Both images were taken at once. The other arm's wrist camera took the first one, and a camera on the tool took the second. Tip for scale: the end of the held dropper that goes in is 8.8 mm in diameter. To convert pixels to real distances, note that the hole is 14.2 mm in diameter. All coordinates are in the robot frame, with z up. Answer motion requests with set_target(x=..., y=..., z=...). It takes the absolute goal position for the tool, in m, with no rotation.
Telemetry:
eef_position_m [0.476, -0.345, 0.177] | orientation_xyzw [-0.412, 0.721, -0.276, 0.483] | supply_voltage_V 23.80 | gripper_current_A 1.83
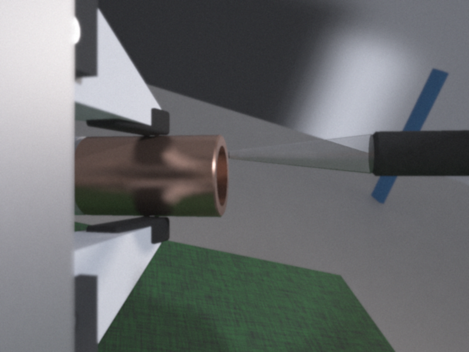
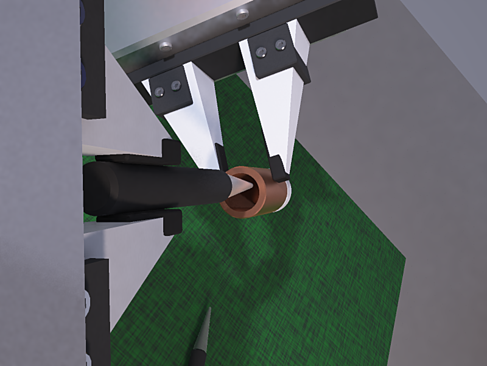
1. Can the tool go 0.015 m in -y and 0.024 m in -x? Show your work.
Now at [0.476, -0.345, 0.177]
Move by [-0.024, -0.015, 0.000]
x: 0.476 - 0.024 = 0.452
y: -0.345 - 0.015 = -0.360
z: 0.177 + 0.000 = 0.177
So: set_target(x=0.452, y=-0.360, z=0.177)
